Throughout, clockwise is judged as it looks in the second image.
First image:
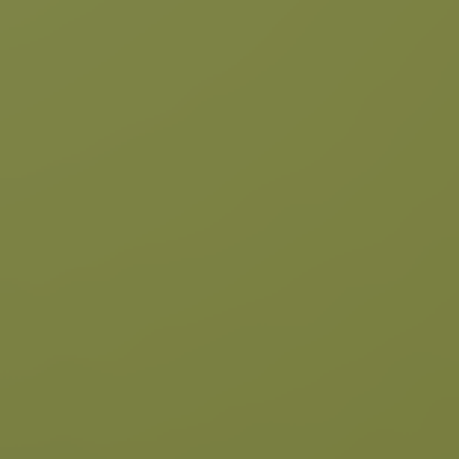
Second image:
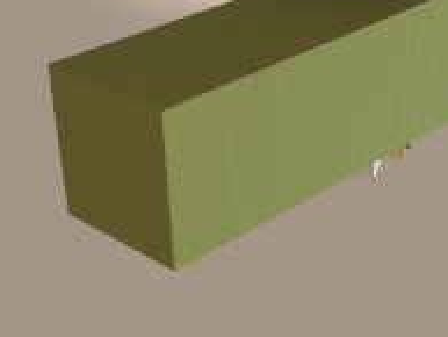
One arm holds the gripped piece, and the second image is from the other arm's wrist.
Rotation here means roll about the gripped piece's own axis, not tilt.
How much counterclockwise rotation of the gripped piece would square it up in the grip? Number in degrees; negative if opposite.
+2
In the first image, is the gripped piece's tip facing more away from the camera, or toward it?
away
